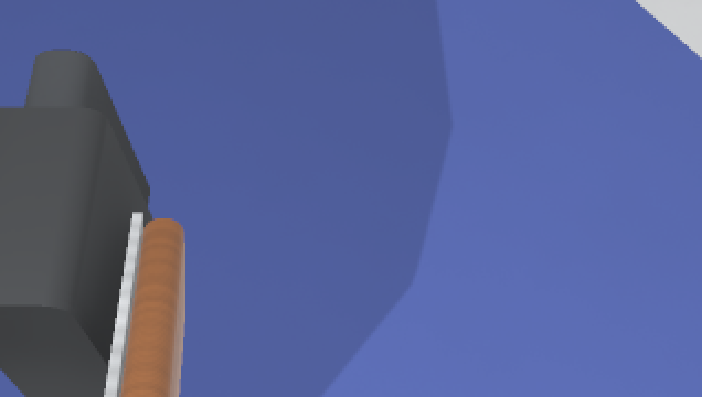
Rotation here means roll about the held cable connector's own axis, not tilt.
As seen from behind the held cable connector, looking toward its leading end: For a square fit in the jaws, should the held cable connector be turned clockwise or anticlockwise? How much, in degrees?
9° clockwise

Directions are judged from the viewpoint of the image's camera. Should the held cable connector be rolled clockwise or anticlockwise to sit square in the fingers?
clockwise

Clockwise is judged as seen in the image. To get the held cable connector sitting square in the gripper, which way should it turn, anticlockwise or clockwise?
clockwise
